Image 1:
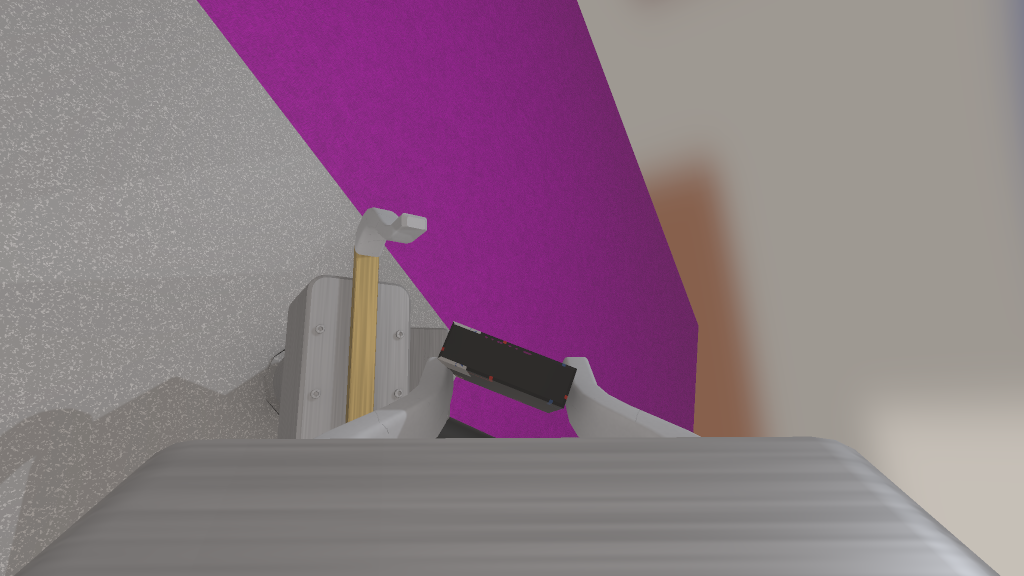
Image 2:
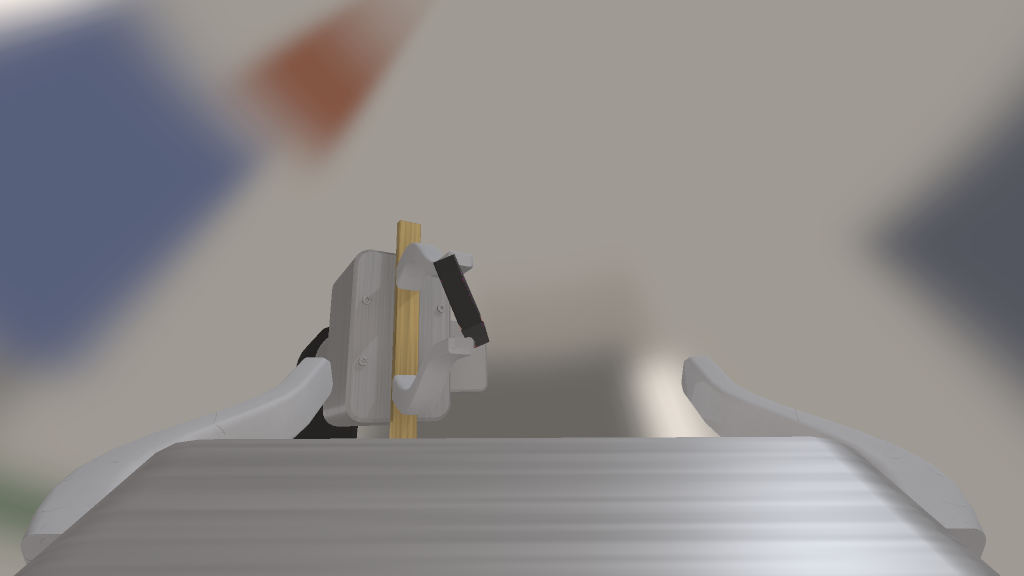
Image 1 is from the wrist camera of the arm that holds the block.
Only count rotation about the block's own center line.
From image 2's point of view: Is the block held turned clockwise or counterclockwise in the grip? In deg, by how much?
21° counterclockwise
